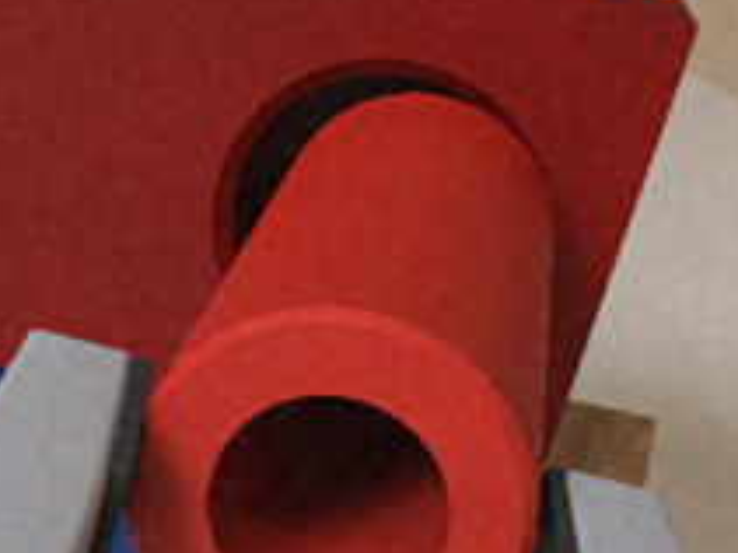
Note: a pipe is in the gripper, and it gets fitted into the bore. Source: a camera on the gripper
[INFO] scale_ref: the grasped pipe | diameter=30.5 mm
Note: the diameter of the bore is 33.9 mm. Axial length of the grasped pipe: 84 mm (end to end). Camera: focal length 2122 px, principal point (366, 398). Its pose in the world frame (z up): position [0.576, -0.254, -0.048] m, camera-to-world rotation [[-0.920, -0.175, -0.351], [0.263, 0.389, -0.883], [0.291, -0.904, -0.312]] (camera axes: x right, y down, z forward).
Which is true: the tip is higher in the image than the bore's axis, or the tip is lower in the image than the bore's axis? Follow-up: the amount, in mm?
0.1 mm higher

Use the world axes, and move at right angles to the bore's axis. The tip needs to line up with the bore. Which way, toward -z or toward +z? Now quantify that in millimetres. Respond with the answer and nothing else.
1.2 mm -z

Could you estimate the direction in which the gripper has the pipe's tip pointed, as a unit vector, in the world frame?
[-0.37, -0.93, 0.02]

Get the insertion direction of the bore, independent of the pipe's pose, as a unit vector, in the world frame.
[-0.33, -0.94, 0.00]

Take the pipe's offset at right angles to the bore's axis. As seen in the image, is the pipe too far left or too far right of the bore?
Too far right

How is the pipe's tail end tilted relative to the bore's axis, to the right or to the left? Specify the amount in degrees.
2° left
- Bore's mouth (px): (381, 229)
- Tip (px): (415, 230)
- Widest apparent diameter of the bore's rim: 306 px
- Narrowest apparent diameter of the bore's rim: 296 px
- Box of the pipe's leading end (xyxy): [279, 93, 553, 361]
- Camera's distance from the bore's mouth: 23.5 cm
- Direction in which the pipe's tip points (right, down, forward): [0.10, -0.32, 0.94]

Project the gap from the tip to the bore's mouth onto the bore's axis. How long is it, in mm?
Can't tell exactly when looking along the axis: about 0 to 17 mm. A look from the side would help.
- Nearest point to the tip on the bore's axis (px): (381, 231)
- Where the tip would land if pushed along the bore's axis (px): (415, 228)
